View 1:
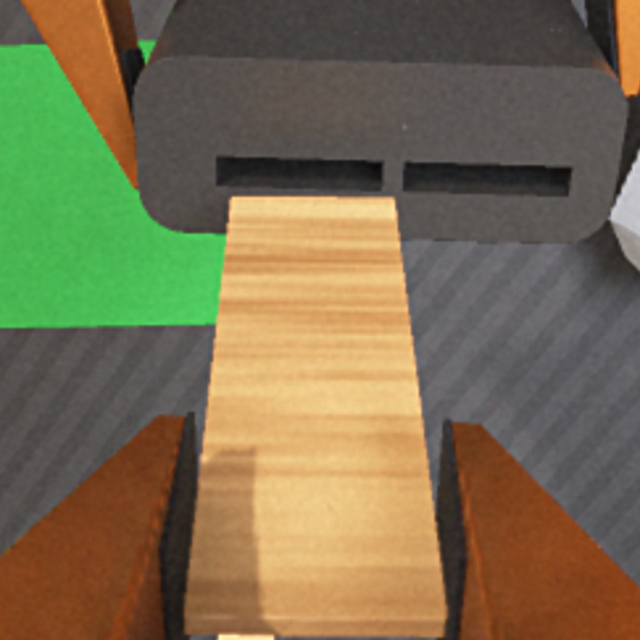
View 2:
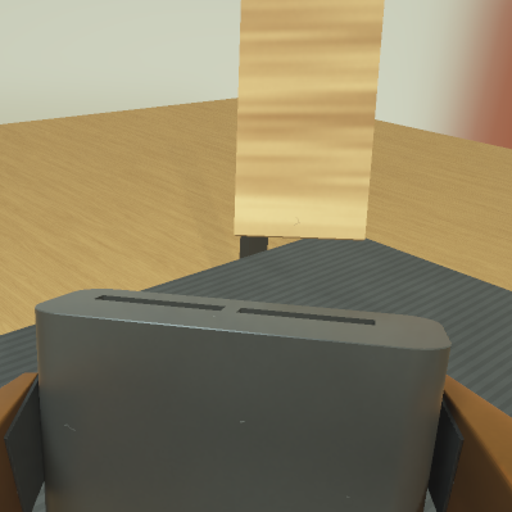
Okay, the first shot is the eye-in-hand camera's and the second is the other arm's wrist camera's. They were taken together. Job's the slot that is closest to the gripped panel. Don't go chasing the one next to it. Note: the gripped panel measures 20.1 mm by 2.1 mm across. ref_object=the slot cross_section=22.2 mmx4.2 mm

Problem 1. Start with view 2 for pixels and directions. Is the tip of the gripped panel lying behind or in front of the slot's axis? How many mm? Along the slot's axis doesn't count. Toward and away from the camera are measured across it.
in front, 0.4 mm
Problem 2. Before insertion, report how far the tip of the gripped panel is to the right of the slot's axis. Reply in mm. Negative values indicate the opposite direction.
-2.1
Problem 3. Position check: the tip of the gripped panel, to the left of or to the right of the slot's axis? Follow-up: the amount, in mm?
left, 2.1 mm
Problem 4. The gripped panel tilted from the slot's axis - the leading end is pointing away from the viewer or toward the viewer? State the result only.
toward
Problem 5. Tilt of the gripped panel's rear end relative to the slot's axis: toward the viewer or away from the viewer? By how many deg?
away, 3°
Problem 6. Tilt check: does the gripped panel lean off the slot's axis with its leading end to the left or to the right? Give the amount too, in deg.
right, 1°
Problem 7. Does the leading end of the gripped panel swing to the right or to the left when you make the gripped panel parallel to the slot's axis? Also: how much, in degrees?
left, 1°
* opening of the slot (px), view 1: (299, 173)
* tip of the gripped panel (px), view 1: (312, 204)
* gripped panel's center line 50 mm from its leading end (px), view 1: (314, 433)
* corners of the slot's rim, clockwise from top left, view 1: (215, 156), (384, 161), (382, 191), (216, 186)
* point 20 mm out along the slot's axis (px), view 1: (293, 233)
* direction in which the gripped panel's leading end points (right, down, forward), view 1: [0.00, -0.61, 0.79]
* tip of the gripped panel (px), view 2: (298, 238)
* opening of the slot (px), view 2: (305, 316)
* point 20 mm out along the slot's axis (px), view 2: (316, 186)
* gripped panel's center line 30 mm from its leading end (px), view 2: (310, 22)
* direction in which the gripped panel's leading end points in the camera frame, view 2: [-0.03, 0.97, 0.26]
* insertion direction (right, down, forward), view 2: [-0.05, 0.95, 0.31]
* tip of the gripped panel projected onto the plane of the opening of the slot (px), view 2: (292, 315)
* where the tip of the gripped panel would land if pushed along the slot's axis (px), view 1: (315, 169)
